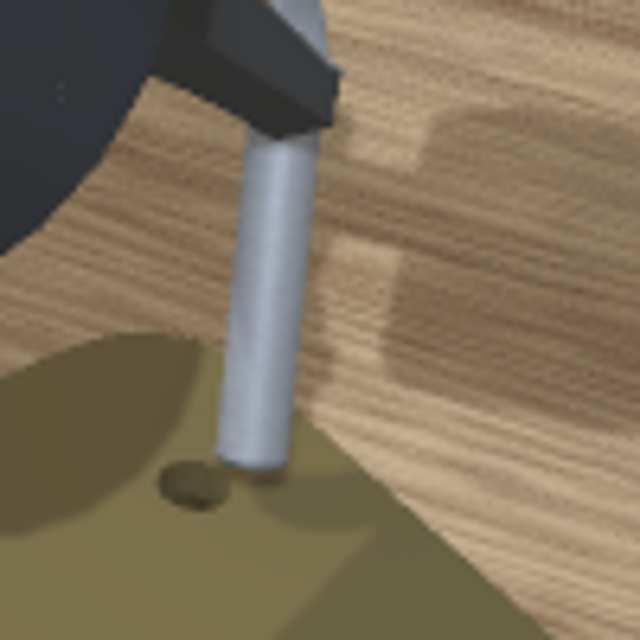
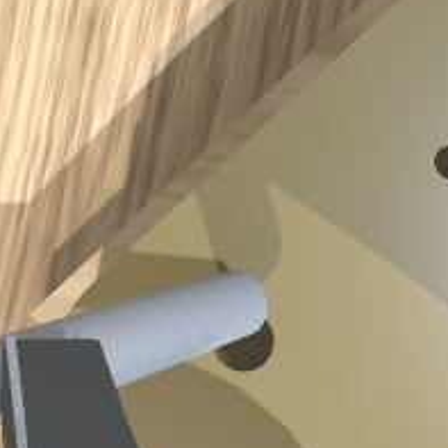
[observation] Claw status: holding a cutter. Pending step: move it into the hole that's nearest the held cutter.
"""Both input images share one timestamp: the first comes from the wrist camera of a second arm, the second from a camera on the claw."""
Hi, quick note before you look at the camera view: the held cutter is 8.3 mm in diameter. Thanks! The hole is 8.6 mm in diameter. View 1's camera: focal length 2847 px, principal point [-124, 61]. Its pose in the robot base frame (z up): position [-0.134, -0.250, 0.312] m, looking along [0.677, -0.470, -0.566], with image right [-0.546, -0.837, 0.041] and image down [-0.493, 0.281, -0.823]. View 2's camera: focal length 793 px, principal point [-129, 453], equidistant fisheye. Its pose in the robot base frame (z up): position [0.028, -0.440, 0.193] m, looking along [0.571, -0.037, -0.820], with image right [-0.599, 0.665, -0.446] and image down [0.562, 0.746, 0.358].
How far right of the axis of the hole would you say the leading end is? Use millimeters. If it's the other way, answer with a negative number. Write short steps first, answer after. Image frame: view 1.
Leading end at [251, 463], hole at [194, 485]
Gap along the axis ≈ 4.4 mm
Pushed straight in, it lands at [246, 491]
Its miss has a component of 52.5 px right
Scale that way ≈ 8.73 px/mm
Offset = 52.5 / 8.73 = 6.0 mm
Answer: +6.0

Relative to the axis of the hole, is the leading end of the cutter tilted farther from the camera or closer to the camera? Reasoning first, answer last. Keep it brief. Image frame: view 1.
If it were straight, the cutter would be seen about 48° from end-on
It's seen about 77° from end-on
Its tail end leans 77 - 48 = 29° farther from the camera, so its leading end points closer to the camera
Answer: Closer
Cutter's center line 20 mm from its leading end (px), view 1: [267, 291]
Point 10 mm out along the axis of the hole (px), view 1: [203, 420]
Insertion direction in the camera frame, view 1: [-0.04, 0.82, 0.57]
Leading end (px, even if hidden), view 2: [242, 302]
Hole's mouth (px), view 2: [242, 340]
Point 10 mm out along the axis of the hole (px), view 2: [241, 359]
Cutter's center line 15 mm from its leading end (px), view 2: [177, 323]
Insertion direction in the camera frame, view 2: [0.45, -0.36, 0.82]
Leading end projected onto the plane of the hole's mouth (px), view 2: [242, 295]
